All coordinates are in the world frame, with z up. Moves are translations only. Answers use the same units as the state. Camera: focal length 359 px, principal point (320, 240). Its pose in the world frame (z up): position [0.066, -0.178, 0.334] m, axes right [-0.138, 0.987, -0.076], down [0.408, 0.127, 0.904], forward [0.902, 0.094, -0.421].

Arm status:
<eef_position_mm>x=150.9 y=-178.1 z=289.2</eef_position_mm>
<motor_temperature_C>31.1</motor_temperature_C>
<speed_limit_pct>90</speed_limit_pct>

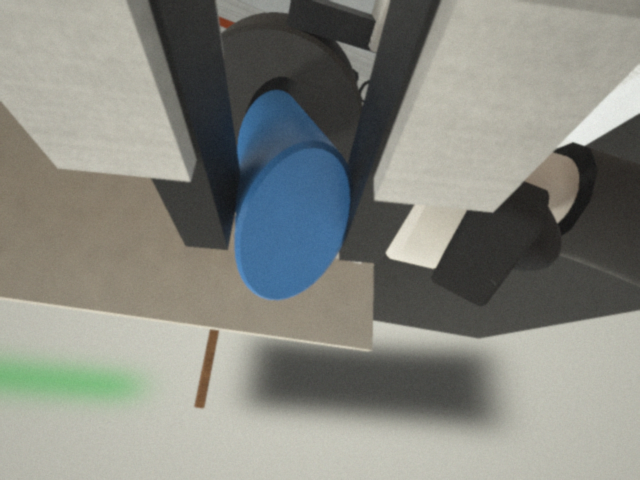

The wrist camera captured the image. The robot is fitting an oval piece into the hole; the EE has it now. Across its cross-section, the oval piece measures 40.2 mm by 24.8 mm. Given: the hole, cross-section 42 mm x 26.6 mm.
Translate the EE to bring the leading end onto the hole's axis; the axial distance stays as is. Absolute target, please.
x=149.8 y=-177.6 z=288.6
